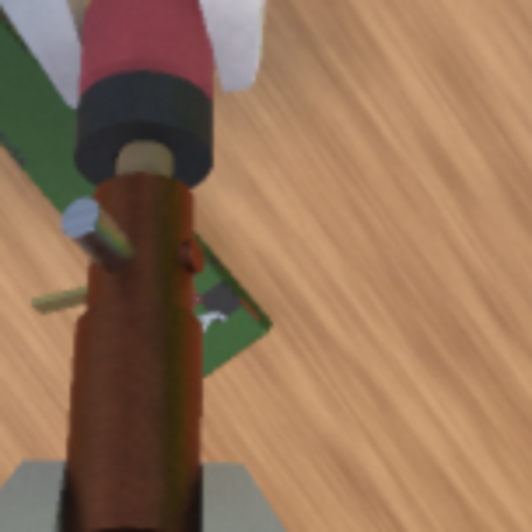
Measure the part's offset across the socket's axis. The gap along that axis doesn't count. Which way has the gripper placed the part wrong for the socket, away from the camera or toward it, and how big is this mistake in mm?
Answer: Toward the camera, 4 mm.
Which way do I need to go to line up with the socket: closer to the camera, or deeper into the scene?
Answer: Deeper into the scene.
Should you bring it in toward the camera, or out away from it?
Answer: Out away from it
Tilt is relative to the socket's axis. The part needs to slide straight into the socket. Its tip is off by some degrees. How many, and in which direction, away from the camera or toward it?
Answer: 2 degrees, away from the camera.
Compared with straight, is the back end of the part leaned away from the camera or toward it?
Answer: Toward the camera
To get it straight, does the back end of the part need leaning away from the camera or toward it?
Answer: Away from the camera
